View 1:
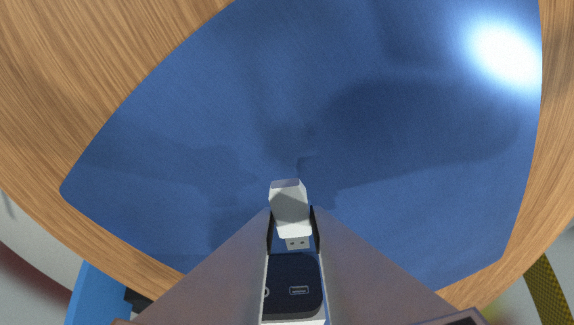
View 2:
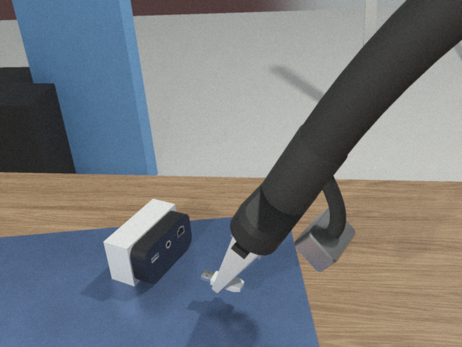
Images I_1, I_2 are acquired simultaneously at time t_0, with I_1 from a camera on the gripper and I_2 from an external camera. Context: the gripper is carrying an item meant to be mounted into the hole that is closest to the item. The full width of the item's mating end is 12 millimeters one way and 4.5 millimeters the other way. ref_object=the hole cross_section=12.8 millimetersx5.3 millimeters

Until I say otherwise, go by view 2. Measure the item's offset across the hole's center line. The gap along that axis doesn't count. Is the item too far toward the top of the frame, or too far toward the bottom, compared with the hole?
Too far toward the bottom
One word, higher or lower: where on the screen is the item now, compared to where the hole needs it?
lower
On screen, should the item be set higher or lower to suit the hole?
higher
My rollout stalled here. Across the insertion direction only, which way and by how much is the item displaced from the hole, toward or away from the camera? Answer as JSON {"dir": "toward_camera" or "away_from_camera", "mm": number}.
{"dir": "away_from_camera", "mm": 2}
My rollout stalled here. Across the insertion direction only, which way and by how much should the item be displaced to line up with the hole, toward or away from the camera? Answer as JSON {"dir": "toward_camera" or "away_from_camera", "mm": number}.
{"dir": "toward_camera", "mm": 2}
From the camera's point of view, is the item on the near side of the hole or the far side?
The far side.
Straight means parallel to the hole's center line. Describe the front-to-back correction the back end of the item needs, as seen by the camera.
Leaning toward the camera
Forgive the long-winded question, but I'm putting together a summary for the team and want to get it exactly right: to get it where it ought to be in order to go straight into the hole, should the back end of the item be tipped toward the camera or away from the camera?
Toward
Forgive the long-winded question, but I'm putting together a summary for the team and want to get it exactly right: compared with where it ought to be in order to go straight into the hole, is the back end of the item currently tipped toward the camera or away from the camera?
Away
